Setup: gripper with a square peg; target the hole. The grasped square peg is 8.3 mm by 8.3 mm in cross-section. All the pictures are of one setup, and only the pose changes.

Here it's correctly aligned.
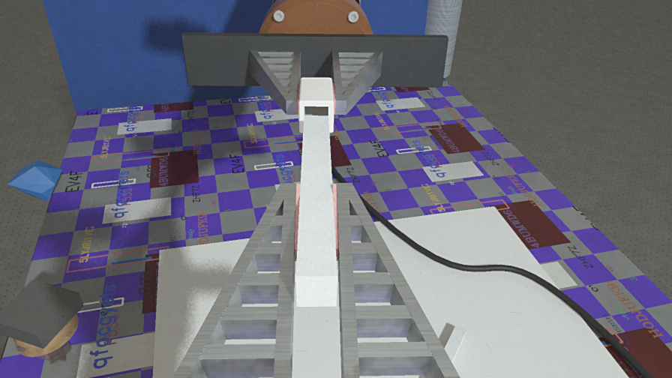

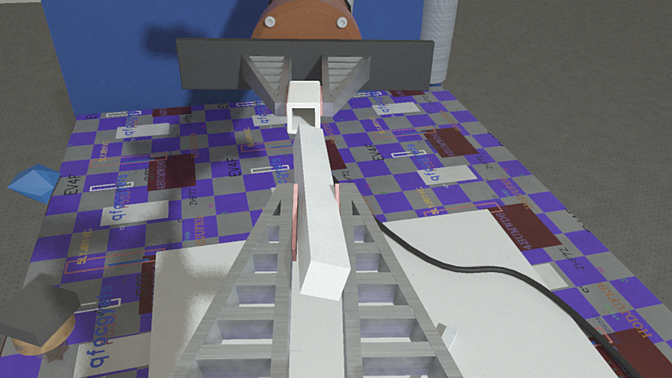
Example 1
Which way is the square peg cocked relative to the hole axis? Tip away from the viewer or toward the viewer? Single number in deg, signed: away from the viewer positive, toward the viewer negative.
4
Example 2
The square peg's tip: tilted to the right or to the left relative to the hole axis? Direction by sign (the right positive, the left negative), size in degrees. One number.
-3
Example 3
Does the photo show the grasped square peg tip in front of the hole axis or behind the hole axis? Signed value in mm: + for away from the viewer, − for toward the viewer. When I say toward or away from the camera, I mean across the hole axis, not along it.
0.4
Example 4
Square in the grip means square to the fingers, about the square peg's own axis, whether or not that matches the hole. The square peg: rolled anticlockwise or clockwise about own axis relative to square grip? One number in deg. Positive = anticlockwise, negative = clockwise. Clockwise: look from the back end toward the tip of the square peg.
-16
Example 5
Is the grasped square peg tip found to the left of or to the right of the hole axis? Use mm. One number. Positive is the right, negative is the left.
1.7
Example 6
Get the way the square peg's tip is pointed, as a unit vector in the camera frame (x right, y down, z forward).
[-0.09, -0.44, 0.89]
